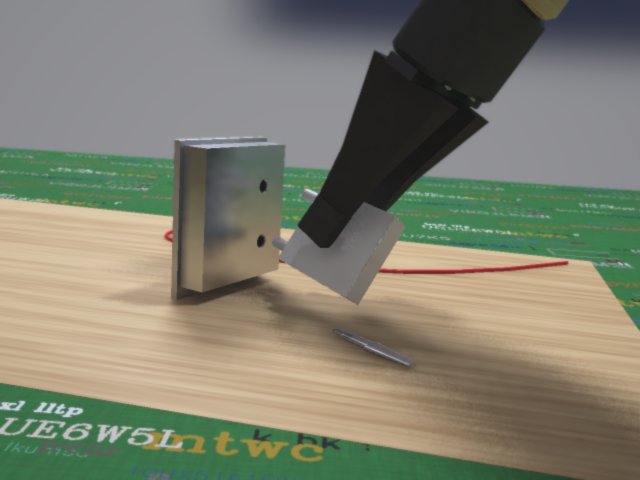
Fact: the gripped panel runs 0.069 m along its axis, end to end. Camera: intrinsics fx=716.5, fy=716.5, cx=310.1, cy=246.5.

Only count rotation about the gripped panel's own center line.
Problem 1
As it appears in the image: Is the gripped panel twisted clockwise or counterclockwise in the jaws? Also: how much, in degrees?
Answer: 21° clockwise
